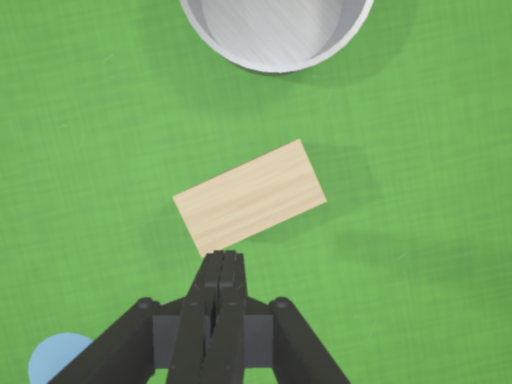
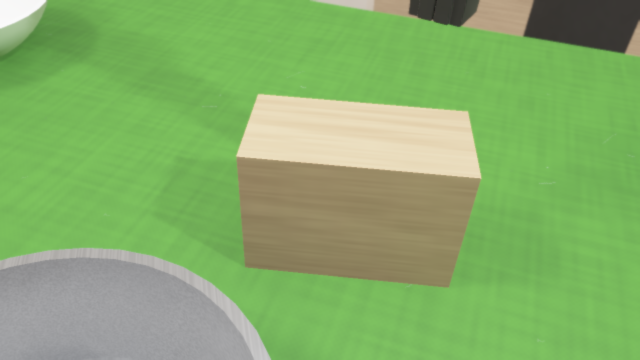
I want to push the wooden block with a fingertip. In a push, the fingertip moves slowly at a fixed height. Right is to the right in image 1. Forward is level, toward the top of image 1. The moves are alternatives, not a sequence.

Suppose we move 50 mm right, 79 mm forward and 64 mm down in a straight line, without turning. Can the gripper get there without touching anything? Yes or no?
No

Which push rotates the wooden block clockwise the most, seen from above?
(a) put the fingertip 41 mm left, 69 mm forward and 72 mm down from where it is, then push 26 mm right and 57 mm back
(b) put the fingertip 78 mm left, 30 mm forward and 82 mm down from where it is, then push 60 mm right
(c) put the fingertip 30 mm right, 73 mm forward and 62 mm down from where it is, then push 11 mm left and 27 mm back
(c)

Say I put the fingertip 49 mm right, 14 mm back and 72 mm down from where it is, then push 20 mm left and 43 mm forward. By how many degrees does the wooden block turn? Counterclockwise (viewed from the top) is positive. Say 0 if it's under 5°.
24

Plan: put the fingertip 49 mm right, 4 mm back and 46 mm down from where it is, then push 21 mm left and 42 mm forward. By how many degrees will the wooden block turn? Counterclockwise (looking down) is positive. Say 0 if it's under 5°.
35

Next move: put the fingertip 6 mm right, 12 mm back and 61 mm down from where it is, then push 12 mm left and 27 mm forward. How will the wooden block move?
It slides, and turns clockwise by about 25° (seen from above).

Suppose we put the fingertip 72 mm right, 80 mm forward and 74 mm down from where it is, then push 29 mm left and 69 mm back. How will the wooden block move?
It slides, and turns clockwise by about 35° (seen from above).
